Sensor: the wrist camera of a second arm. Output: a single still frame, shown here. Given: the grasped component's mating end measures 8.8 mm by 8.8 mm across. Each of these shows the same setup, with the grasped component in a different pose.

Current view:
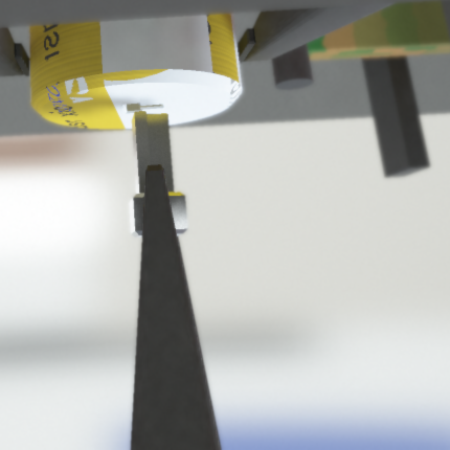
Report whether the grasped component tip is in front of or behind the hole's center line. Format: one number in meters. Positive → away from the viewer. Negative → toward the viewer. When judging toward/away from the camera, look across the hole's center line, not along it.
-0.004
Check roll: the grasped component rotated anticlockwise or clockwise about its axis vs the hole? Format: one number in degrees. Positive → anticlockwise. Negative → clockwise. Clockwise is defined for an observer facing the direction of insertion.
-10
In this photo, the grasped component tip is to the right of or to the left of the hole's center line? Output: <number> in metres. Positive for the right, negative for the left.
0.002
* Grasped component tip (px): (150, 114)
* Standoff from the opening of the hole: 0.003 m

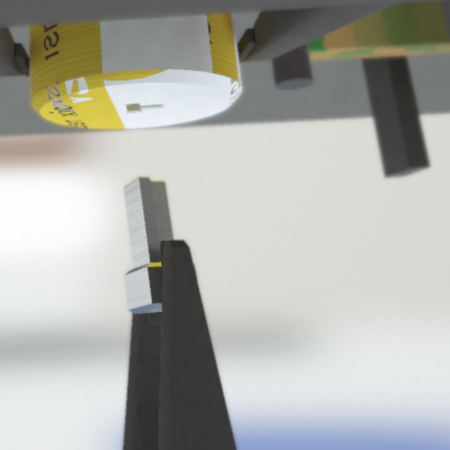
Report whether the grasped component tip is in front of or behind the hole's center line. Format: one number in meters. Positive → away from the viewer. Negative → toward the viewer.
-0.004
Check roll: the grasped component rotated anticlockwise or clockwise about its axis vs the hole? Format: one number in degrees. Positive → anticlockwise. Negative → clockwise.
-31
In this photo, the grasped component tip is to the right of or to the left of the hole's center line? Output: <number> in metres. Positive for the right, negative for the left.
-0.001
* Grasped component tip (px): (146, 181)
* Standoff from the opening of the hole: 0.020 m
